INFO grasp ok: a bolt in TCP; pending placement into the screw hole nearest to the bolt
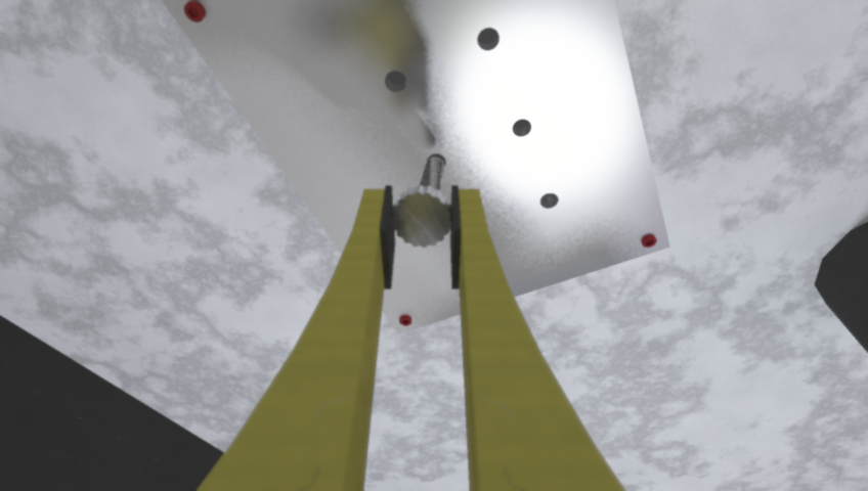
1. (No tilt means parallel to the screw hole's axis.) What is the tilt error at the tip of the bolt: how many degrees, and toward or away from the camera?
10° away from the camera
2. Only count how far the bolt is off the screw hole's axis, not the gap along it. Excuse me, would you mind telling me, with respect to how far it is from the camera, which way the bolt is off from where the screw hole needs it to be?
Too near the camera
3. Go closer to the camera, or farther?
Farther.
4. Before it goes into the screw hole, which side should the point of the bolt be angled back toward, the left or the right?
It should be angled back toward the left.
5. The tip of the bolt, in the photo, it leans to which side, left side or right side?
right
